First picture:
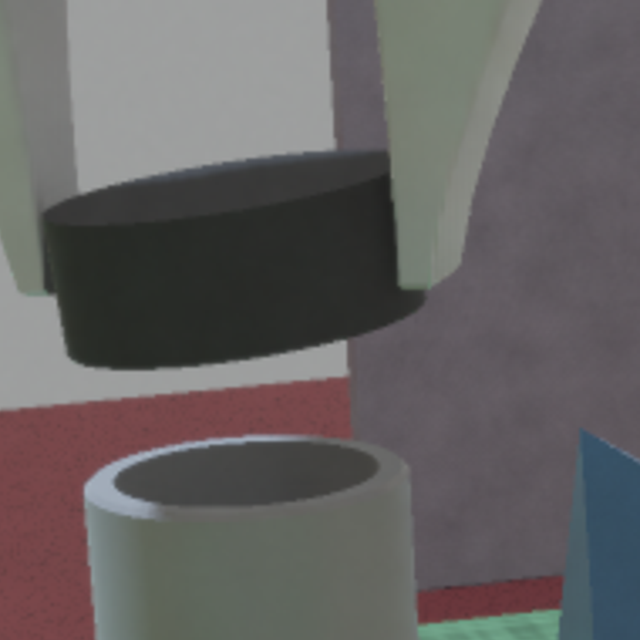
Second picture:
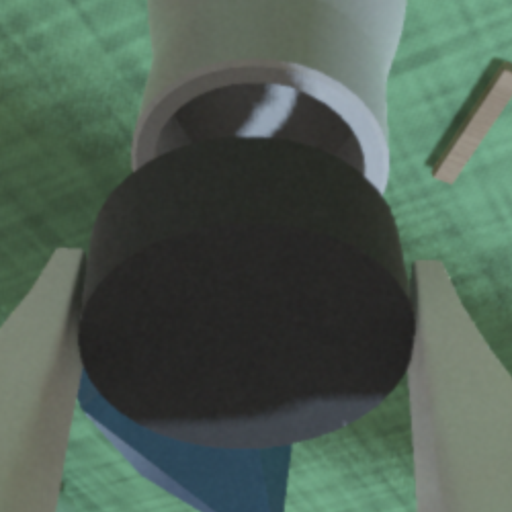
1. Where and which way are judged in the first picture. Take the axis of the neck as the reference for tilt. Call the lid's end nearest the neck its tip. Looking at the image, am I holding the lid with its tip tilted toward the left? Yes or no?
No
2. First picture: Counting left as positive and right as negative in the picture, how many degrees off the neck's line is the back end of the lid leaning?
5.3°
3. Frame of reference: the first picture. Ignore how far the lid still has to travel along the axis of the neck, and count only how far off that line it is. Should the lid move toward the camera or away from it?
toward
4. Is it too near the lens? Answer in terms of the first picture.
No
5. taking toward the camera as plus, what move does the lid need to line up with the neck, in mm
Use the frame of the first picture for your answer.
+1.1 mm
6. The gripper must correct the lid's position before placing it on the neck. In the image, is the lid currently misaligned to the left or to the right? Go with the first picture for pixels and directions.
To the right
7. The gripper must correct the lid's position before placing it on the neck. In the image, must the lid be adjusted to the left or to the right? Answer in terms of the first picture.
To the left
